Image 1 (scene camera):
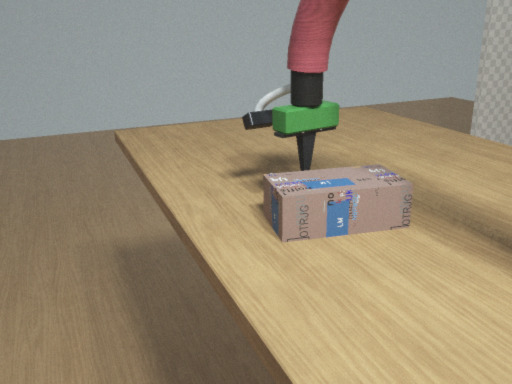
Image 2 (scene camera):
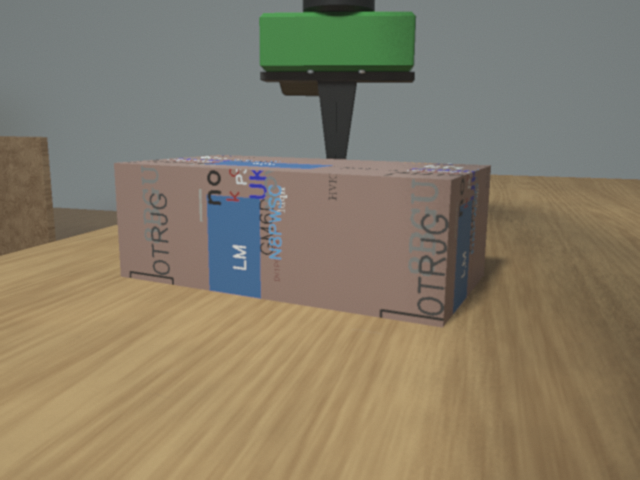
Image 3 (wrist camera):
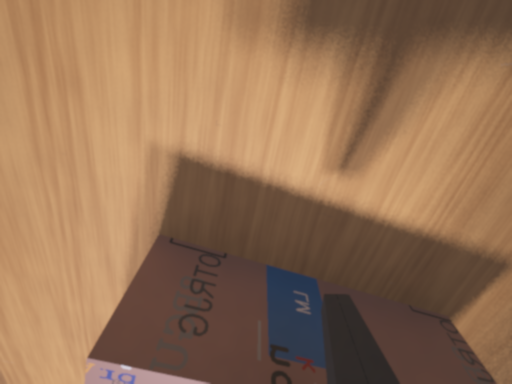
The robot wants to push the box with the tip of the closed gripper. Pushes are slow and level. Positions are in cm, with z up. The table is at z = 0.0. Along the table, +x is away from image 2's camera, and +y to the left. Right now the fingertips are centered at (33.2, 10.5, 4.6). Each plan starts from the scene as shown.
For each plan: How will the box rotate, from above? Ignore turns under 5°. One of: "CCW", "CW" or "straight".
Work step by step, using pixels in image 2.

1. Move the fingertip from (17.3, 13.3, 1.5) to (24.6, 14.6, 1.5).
Center of mass: (305, 221)
Path: (281, 288) to (267, 252)
Looking along the push, its line passes 2.2 cm left of the center of mass.
Pushing on the left turns it clockwise.
Answer: CW

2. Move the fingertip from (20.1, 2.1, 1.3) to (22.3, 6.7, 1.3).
Center of mass: (305, 221)
Path: (510, 278) to (410, 266)
The line of the push goes through the center of mass.
That leaves almost no lever to turn it.
Answer: straight

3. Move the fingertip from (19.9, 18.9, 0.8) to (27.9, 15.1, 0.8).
Center of mass: (305, 221)
Path: (172, 284) to (263, 250)
Looking along the push, its line passes 3.7 cm left of the center of mass.
Pushing on the left turns it clockwise.
Answer: CW
